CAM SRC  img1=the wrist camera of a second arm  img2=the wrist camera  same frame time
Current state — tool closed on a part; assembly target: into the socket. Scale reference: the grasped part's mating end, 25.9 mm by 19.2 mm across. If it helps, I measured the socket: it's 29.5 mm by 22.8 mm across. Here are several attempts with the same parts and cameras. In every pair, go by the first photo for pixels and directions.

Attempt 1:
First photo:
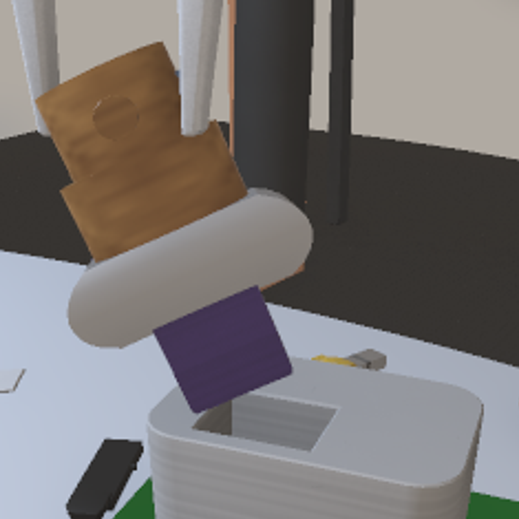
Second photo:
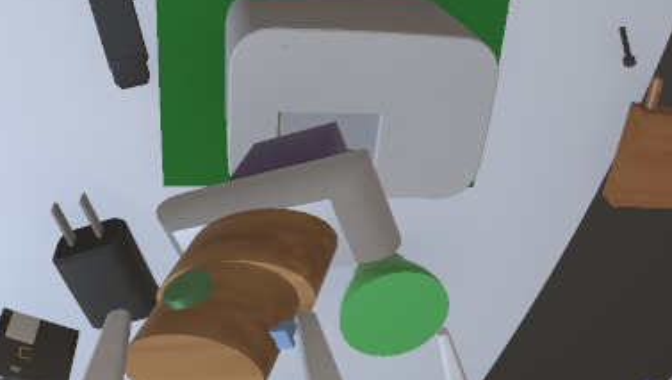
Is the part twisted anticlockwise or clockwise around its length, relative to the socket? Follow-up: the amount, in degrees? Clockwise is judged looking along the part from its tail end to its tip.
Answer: anticlockwise, 27°
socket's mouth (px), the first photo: (267, 416)
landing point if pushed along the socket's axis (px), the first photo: (242, 410)
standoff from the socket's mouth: 8 mm

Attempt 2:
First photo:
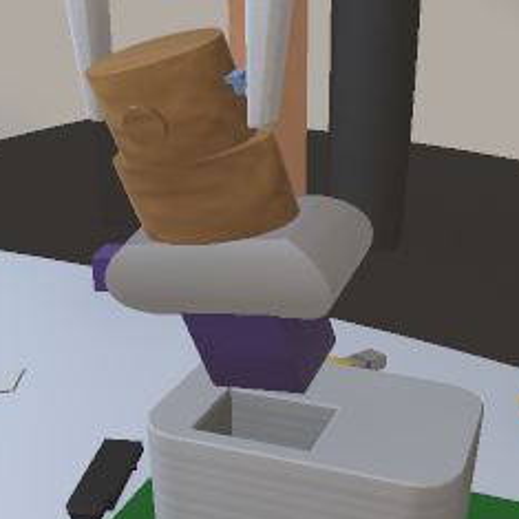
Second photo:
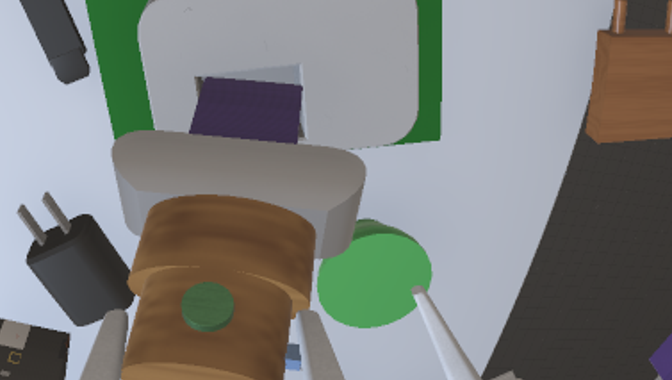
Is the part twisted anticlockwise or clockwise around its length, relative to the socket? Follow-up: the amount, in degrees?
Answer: clockwise, 8°
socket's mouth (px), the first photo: (267, 416)
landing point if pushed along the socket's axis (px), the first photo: (275, 407)
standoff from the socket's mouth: 12 mm

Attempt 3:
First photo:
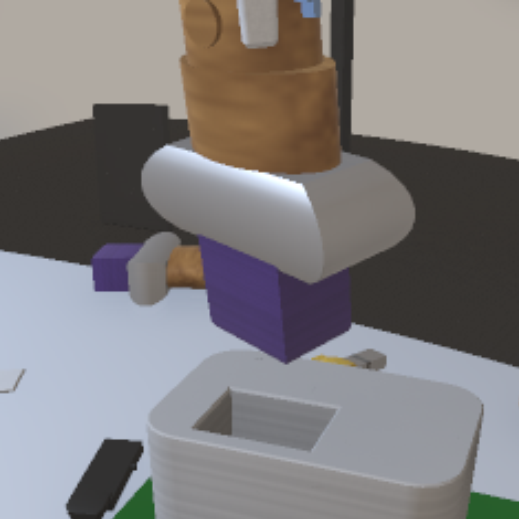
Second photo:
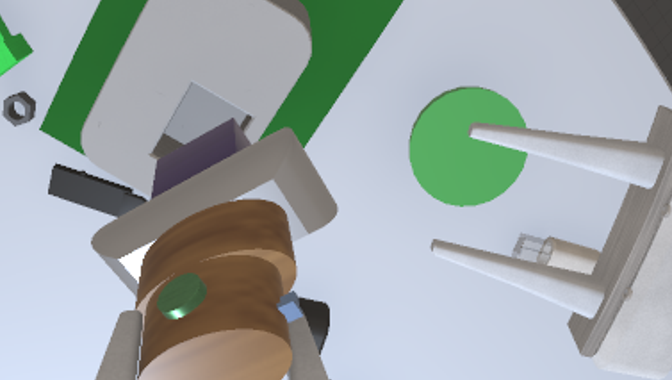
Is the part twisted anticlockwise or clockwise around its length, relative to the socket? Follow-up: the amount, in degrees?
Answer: clockwise, 29°
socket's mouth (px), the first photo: (267, 416)
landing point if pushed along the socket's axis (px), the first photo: (279, 431)
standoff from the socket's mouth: 27 mm

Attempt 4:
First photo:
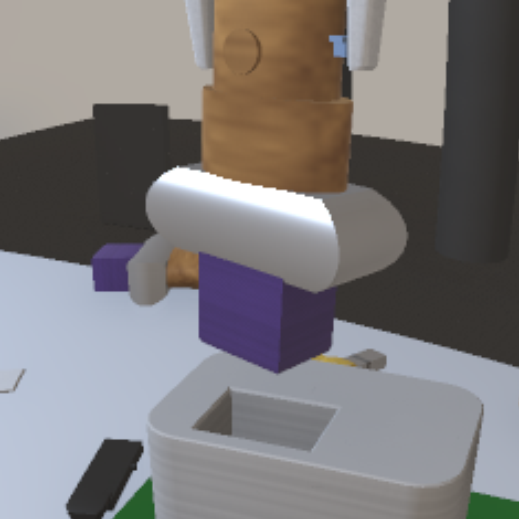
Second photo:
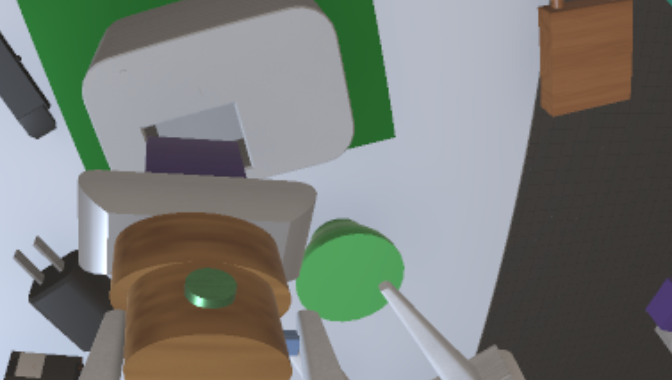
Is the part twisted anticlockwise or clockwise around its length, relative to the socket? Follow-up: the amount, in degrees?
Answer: clockwise, 22°
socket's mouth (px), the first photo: (267, 416)
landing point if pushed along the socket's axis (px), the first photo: (264, 409)
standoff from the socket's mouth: 17 mm
